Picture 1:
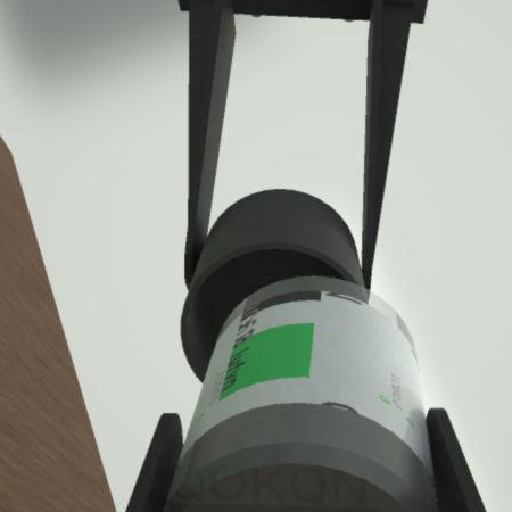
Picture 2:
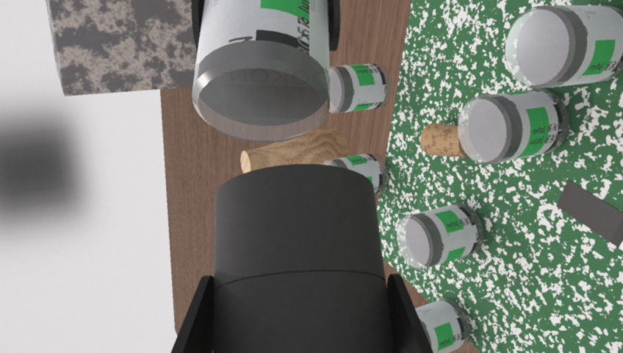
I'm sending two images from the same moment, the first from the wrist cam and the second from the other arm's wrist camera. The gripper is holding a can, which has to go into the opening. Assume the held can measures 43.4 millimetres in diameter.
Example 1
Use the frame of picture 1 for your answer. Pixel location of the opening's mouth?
(276, 332)
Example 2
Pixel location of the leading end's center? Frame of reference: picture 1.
(316, 362)
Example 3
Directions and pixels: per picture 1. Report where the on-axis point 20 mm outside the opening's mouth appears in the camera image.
(274, 371)
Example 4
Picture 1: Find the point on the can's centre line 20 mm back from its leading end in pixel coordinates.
(311, 419)
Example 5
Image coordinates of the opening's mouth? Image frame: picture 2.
(295, 197)
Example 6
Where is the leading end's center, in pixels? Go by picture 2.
(261, 109)
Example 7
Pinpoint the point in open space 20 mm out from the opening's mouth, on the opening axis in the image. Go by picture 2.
(291, 139)
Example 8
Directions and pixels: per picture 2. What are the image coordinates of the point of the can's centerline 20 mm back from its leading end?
(264, 60)
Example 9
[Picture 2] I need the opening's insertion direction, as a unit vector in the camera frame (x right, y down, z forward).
[0.07, 0.91, -0.40]
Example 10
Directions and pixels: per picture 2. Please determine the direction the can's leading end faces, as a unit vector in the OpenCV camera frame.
[0.00, 0.88, -0.47]
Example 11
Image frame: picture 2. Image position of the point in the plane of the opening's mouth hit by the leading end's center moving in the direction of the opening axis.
(263, 190)
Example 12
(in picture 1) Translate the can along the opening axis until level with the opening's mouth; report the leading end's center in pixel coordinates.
(313, 308)
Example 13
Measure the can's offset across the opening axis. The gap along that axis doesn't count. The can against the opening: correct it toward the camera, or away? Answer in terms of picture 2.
away
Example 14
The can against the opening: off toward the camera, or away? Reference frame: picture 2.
toward the camera
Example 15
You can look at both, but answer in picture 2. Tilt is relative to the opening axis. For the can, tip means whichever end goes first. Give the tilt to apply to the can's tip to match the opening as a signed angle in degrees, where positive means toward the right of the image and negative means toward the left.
+4°
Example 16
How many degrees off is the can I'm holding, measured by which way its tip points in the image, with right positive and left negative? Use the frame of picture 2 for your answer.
-4°
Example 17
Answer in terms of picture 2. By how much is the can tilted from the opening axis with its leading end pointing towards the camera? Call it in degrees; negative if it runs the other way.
4
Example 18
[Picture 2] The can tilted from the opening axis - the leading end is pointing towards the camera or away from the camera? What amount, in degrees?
towards, 4 deg
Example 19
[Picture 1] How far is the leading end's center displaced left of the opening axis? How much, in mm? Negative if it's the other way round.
-9.3
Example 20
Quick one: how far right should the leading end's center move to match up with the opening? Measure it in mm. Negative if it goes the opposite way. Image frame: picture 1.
-9.3
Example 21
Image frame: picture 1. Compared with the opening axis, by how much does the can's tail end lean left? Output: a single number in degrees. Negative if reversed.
4
